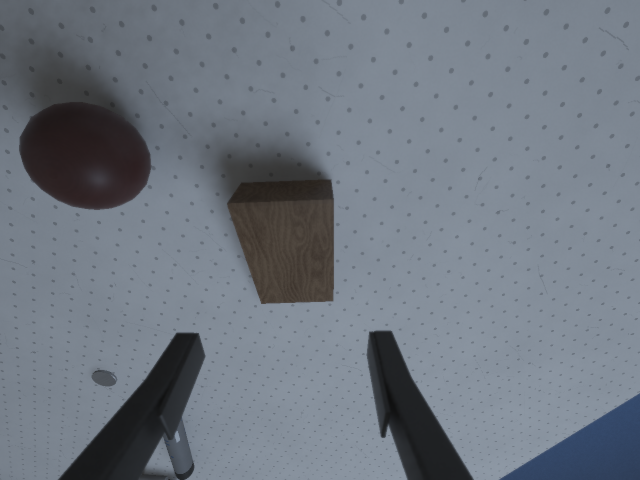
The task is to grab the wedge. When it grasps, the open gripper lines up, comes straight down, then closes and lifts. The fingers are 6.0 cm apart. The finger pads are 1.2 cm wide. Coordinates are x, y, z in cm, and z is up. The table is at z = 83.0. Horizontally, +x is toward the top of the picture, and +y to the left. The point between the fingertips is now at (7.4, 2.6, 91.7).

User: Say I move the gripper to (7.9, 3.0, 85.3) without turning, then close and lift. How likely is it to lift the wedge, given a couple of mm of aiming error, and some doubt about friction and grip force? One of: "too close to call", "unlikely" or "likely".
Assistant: too close to call
